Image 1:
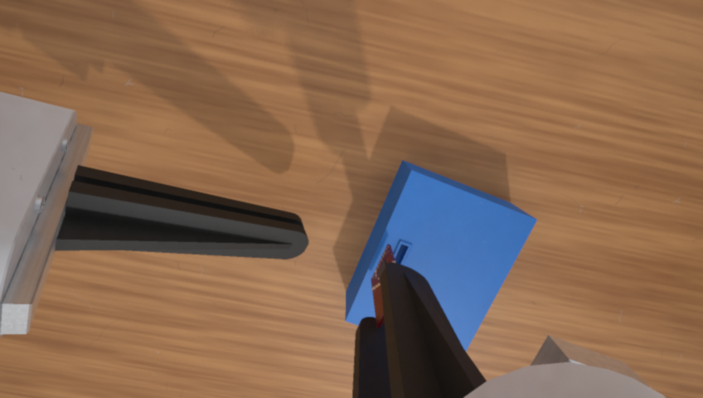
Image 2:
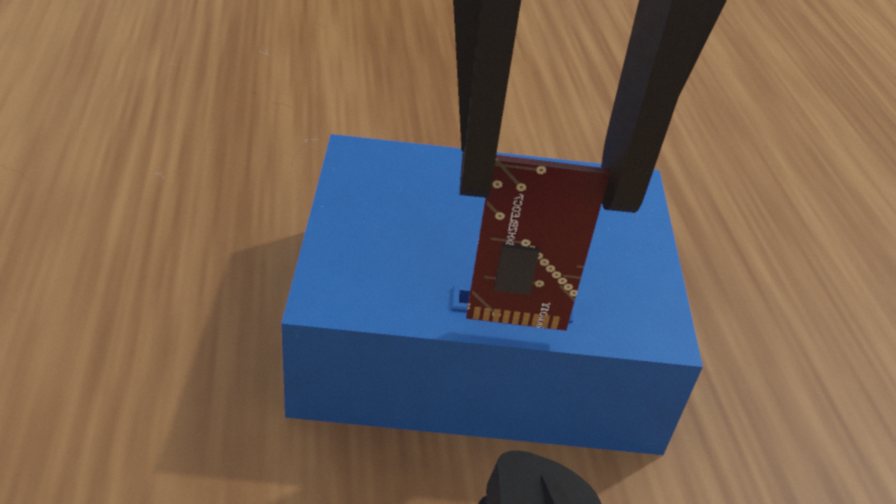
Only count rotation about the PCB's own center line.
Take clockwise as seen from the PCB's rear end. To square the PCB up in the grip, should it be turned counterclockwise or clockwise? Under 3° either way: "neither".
neither
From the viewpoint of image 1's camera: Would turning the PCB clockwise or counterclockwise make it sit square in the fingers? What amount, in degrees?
counterclockwise, 1.3°
